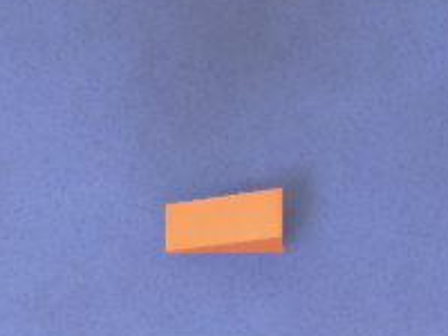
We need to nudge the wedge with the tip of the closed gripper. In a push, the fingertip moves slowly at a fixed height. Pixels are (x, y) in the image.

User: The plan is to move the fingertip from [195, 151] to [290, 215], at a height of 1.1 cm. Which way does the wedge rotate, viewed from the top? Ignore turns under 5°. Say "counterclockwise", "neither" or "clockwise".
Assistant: clockwise
